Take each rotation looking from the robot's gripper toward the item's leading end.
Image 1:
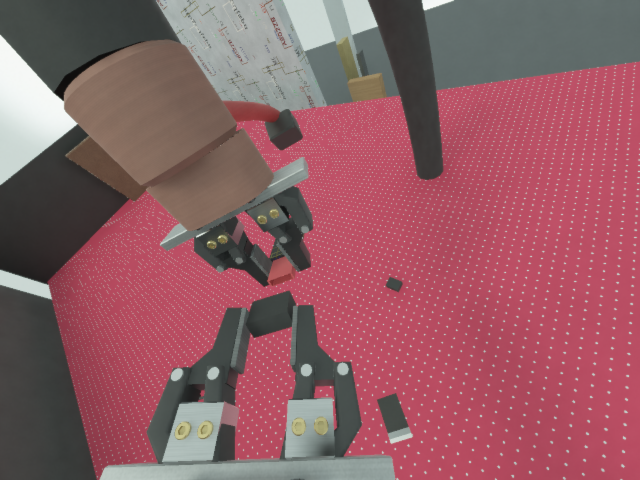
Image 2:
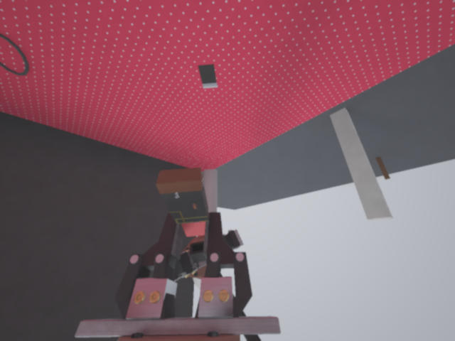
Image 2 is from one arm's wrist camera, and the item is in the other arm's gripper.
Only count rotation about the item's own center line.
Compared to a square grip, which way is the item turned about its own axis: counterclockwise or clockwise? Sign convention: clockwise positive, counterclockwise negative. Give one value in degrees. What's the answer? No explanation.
-17

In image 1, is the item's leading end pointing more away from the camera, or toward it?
Away

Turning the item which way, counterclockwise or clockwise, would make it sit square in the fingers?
Clockwise
